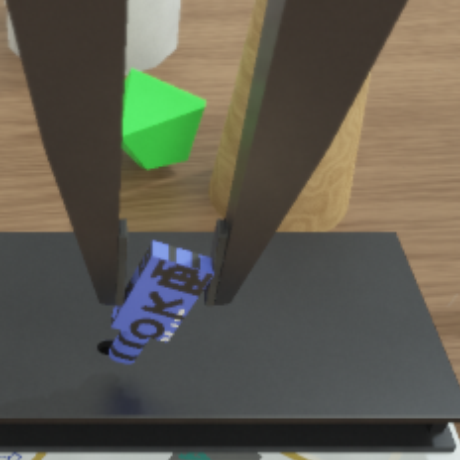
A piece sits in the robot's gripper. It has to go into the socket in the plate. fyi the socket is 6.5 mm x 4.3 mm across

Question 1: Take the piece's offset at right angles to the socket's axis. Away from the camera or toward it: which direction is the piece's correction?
Away from the camera.

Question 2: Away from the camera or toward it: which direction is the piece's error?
Toward the camera.

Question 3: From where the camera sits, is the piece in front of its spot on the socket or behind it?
in front

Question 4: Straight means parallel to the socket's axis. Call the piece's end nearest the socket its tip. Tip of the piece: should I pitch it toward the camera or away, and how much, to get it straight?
Toward, 6.1°

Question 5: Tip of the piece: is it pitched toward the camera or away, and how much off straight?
Away, 6.1°

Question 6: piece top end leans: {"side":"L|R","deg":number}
{"side":"R","deg":19.1}

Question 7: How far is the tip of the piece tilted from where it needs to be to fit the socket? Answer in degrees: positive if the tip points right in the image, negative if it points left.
-19.1°

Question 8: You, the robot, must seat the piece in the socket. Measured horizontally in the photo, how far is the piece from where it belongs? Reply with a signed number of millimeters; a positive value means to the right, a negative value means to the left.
+2.1 mm

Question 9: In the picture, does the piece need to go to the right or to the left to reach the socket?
It needs to go to the left.
